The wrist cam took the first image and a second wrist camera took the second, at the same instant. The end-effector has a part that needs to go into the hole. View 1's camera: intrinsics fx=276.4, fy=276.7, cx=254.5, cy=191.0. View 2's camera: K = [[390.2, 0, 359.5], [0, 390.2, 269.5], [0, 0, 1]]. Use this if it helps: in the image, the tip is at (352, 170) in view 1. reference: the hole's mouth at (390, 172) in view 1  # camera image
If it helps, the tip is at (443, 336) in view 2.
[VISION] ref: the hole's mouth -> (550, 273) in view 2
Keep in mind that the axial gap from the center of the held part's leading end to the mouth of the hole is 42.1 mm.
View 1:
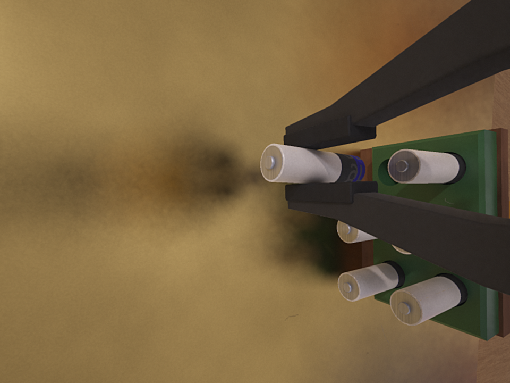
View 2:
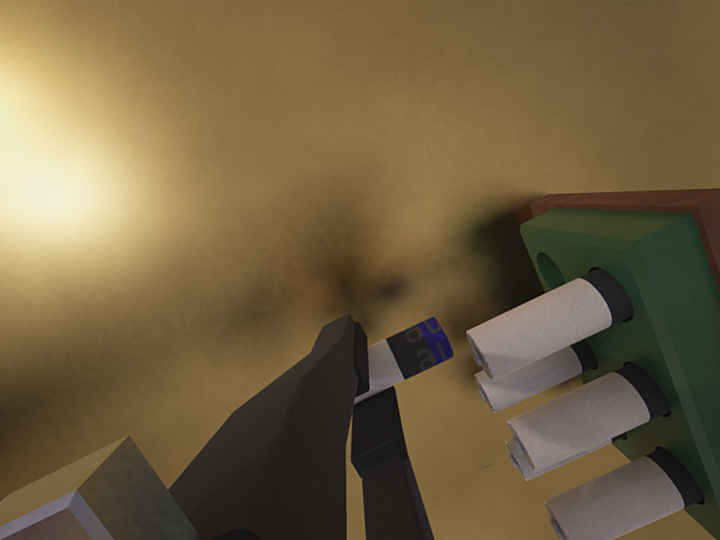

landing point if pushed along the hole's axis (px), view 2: (563, 279)
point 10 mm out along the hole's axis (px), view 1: (379, 171)
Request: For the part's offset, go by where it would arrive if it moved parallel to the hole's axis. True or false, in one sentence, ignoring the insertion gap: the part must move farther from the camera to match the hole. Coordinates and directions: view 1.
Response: True, it must move farther from the camera.
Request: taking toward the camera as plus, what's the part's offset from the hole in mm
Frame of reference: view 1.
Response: +8 mm
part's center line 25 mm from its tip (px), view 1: (316, 167)
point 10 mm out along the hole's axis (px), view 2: (523, 286)
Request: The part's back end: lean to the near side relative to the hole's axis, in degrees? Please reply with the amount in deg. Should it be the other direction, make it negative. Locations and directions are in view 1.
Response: +4
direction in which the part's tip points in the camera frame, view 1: [0.82, 0.02, 0.58]
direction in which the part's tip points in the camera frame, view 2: [0.91, -0.42, 0.03]
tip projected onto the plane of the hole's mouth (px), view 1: (402, 172)
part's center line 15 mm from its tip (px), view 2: (401, 356)
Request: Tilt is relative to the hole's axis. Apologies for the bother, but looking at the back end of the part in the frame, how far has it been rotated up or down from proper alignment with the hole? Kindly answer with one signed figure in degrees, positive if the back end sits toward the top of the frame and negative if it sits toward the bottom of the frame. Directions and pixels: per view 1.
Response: +2°
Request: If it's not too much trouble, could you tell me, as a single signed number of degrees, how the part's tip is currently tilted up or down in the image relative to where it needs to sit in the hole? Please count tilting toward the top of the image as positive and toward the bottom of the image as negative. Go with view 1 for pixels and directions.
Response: -2°
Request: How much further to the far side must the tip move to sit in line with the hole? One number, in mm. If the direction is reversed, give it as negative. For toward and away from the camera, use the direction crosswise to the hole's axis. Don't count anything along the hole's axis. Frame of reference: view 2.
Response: +7
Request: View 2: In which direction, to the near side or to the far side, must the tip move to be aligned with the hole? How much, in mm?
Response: 7 mm to the far side
